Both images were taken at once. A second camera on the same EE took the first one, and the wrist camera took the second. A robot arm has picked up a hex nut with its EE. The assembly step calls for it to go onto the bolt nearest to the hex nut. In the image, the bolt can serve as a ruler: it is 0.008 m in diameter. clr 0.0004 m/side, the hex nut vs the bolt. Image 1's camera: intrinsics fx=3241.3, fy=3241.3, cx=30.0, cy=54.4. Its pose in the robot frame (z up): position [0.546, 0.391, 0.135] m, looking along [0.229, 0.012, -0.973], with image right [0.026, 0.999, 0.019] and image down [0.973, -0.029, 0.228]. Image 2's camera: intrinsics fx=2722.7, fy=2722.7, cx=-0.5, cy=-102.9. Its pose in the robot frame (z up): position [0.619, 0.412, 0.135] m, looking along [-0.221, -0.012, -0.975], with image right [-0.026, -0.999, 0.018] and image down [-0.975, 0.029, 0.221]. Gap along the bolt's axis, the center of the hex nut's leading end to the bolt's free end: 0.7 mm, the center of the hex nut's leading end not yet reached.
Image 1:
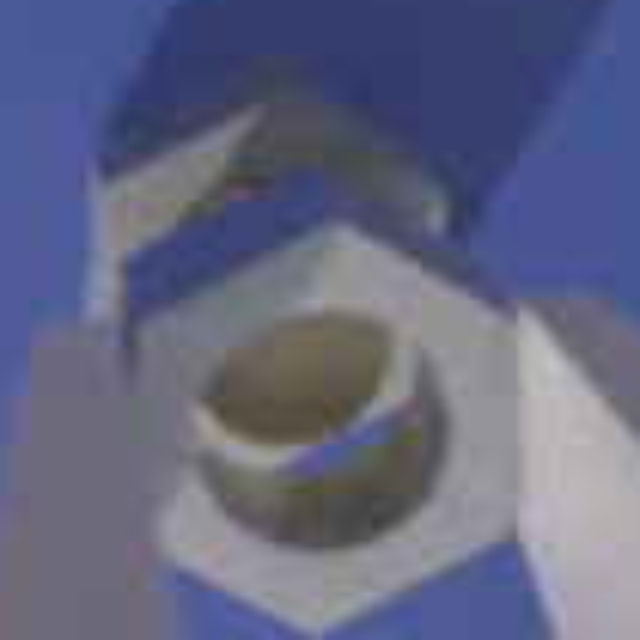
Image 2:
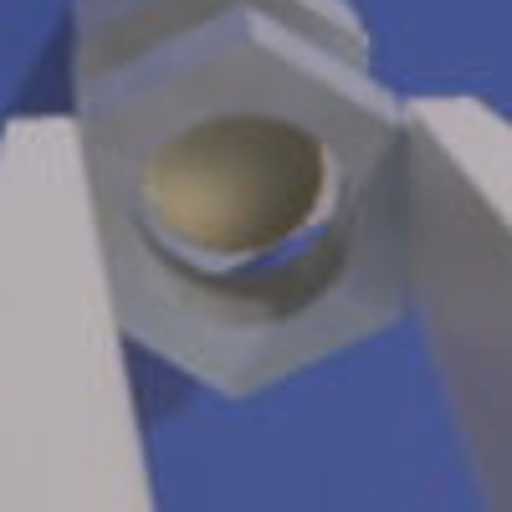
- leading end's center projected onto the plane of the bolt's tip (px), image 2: x=233, y=169
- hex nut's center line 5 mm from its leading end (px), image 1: x=316, y=411
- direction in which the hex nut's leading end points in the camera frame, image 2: [0.04, -0.17, 0.98]
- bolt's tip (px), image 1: x=286, y=349

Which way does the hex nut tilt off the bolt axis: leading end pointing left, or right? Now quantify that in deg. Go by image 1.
2 degrees left
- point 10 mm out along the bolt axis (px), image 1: x=316, y=447
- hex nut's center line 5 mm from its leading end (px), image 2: x=241, y=208
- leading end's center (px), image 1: x=294, y=357
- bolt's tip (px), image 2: x=238, y=170
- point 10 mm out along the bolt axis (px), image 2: x=265, y=253
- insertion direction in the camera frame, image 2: [-0.02, -0.22, 0.98]
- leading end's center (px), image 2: x=235, y=174
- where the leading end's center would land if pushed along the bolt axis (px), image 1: x=292, y=351

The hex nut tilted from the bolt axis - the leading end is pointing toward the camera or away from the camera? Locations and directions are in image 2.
away
